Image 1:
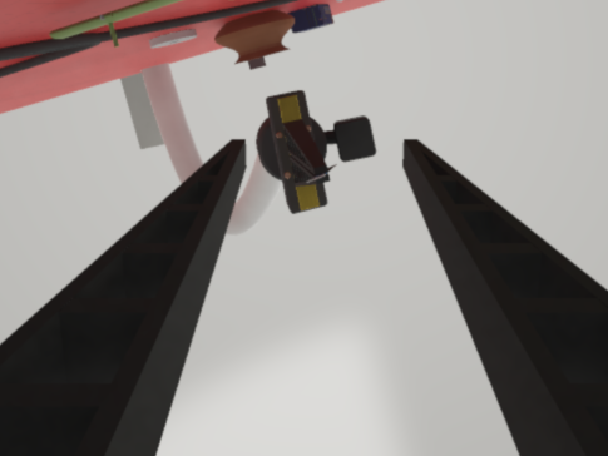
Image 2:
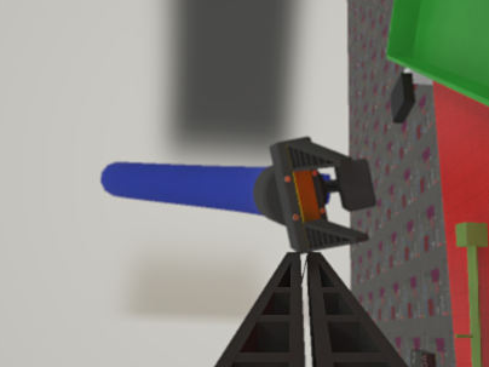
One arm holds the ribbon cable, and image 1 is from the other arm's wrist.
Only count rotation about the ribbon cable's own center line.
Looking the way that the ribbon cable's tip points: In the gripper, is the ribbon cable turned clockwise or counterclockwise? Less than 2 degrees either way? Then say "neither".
Clockwise
